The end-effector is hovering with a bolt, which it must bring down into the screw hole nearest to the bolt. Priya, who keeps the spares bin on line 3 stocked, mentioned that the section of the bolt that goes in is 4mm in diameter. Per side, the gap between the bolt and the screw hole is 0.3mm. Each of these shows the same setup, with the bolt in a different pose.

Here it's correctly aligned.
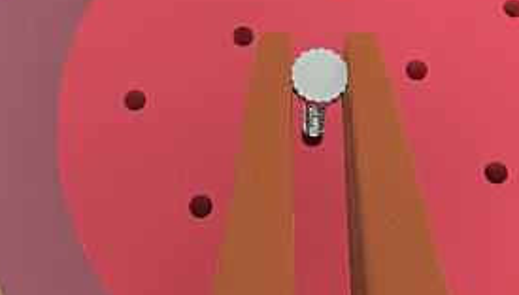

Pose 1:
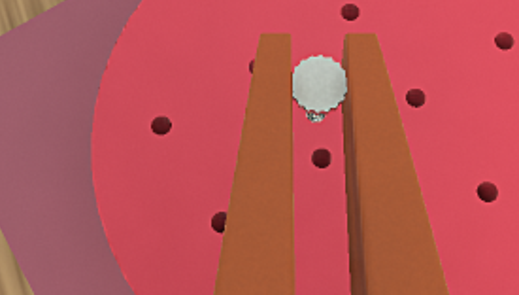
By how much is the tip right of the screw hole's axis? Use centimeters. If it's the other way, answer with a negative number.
-0.26

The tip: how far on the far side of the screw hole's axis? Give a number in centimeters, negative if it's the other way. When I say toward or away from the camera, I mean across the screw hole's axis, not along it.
0.20
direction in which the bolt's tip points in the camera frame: [0.02, 0.24, 0.97]
